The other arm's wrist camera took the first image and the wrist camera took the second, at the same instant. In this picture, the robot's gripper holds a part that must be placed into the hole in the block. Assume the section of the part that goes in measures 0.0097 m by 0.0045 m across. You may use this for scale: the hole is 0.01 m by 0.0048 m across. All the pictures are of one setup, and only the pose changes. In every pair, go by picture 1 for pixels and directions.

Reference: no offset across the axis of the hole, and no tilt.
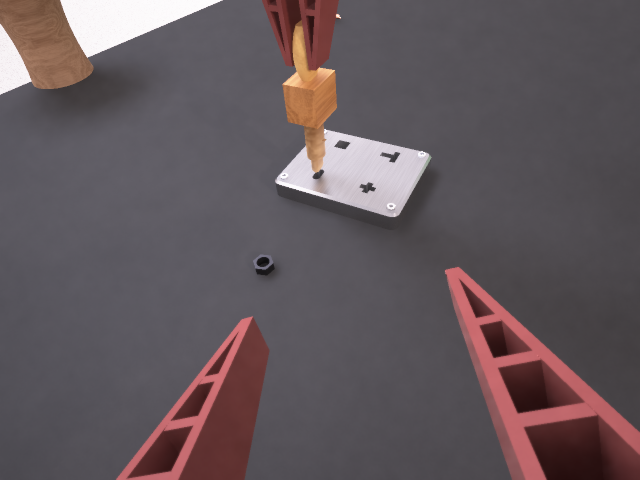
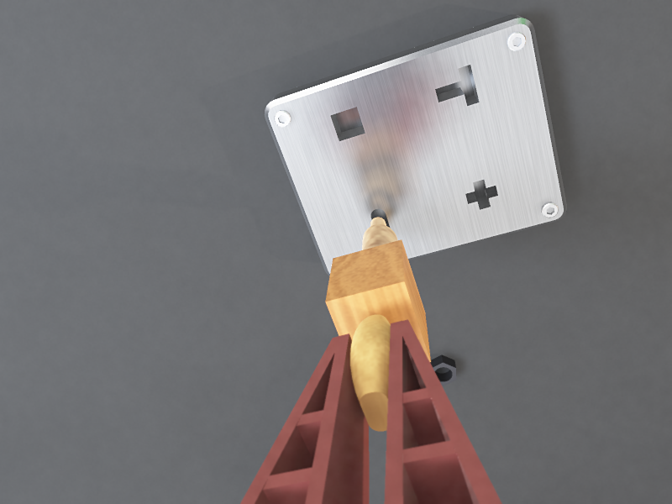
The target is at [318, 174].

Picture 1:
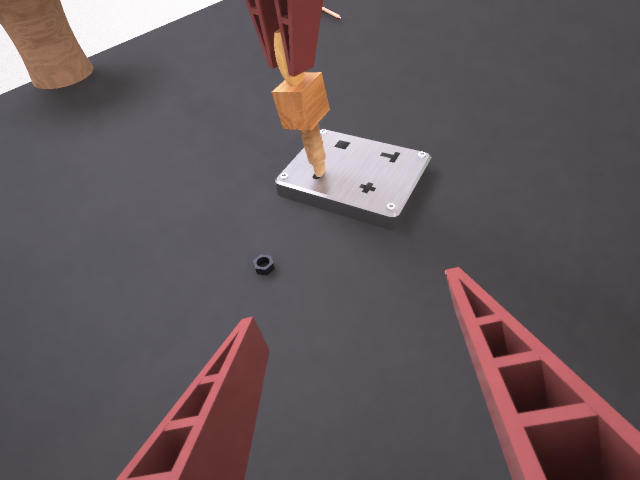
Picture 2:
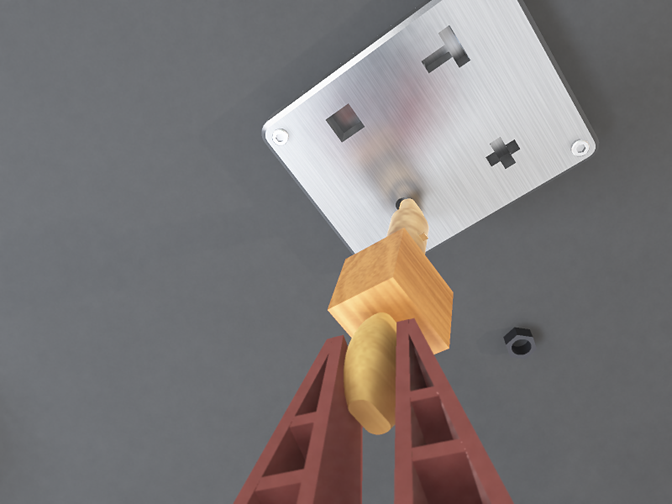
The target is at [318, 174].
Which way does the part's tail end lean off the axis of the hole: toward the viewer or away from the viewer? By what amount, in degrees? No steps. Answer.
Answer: 5° away
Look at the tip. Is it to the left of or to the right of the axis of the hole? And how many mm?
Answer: 1.7 mm right
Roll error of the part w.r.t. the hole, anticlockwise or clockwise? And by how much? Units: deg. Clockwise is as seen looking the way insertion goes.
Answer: 1° anticlockwise
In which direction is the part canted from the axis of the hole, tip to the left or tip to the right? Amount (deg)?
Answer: 8° right
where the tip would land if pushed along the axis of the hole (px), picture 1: [321, 174]

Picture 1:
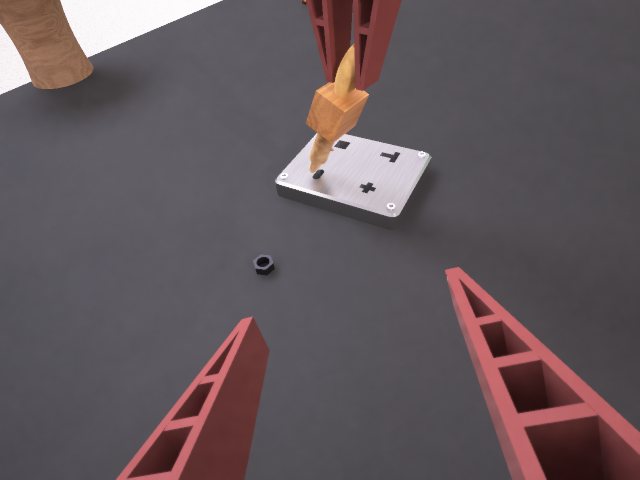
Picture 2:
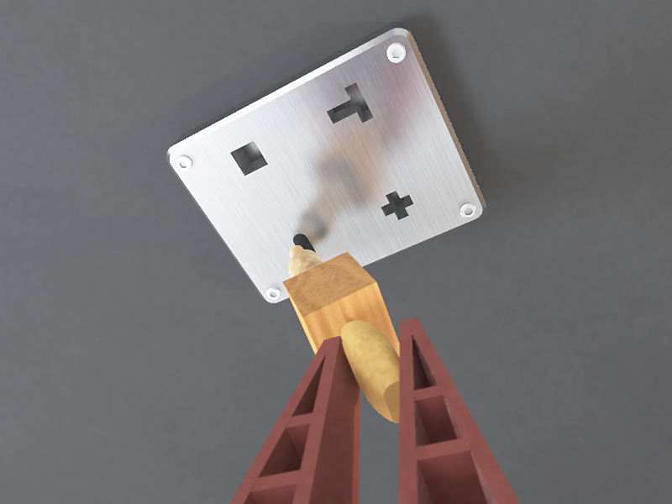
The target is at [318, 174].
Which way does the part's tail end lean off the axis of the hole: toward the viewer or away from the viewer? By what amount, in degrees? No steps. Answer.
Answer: 12° toward
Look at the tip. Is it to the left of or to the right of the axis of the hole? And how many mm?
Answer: 2.3 mm left
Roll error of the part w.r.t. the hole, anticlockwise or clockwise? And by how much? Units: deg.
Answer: 9° clockwise
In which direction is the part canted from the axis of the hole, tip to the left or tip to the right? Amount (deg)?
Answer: 19° left
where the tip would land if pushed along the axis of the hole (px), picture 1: [314, 173]

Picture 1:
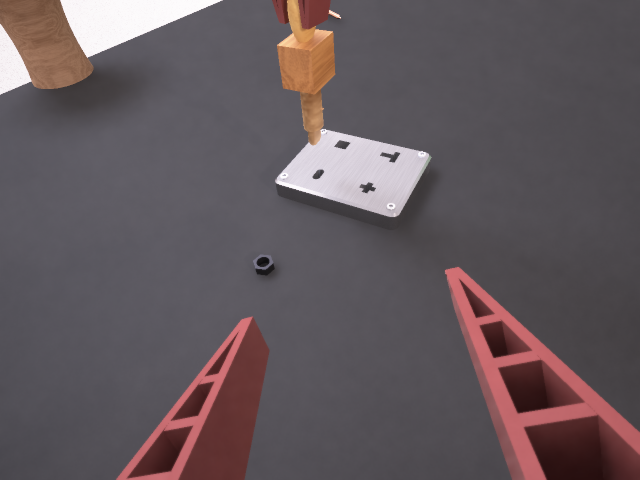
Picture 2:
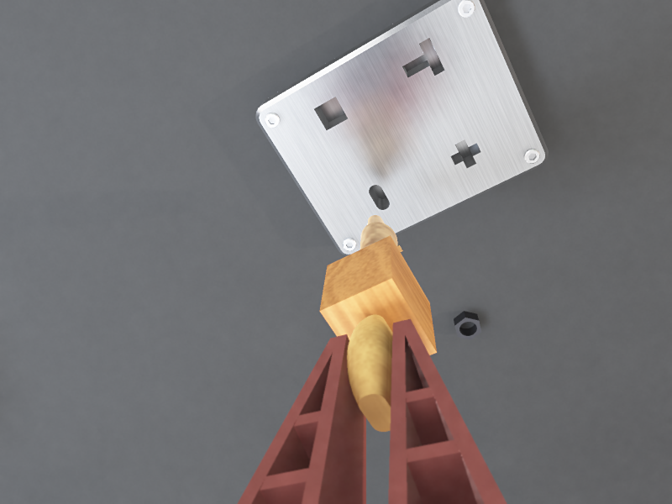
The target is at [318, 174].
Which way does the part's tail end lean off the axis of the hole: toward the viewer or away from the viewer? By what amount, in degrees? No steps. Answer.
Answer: 0°
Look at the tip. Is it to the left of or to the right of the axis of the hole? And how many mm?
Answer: 0.0 mm
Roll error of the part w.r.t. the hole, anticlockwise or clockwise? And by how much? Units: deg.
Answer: 0°
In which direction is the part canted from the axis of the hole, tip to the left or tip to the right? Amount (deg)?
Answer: 0°
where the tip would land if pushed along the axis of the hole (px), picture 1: [318, 174]

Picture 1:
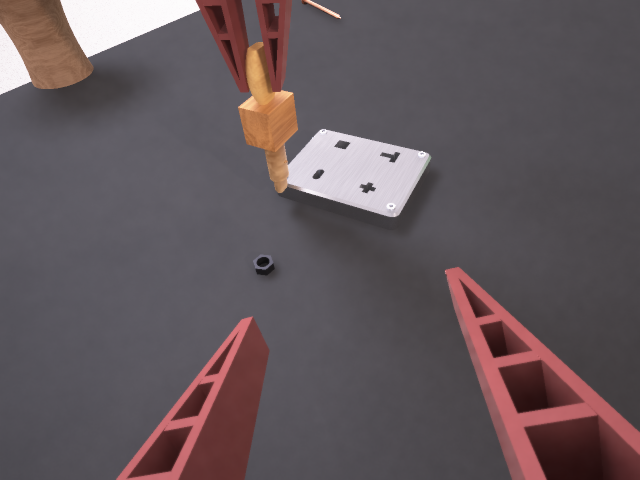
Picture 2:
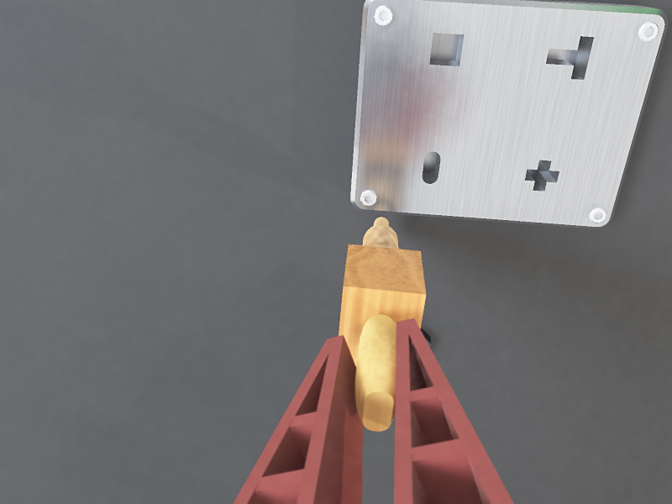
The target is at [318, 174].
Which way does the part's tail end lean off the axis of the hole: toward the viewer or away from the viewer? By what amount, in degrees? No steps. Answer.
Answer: 0°
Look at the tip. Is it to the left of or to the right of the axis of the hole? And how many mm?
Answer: 22.6 mm left
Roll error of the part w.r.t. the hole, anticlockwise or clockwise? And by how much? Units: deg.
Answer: 1° clockwise
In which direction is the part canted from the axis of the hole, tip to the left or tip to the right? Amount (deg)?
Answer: 0°
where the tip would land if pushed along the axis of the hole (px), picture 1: [282, 189]
